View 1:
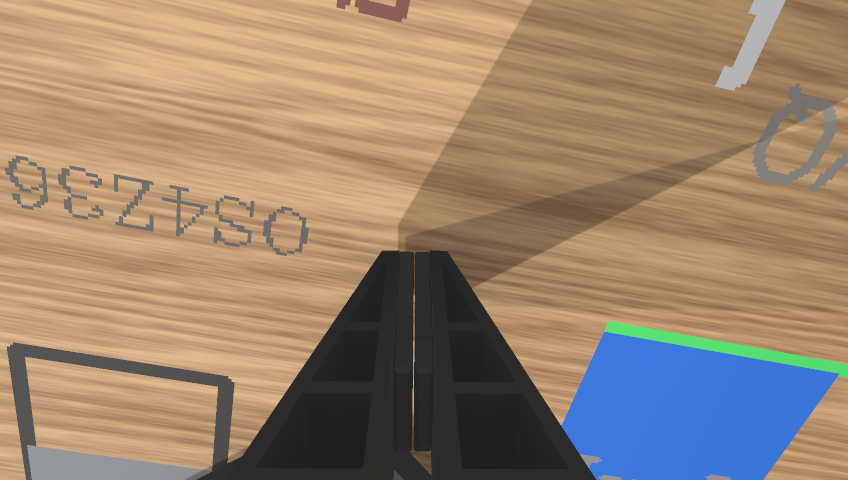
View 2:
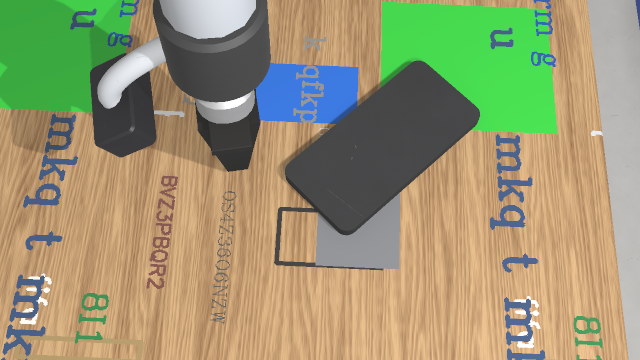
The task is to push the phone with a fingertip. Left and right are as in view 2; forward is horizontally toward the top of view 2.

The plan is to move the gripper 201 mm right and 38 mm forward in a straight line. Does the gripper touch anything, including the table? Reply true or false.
true
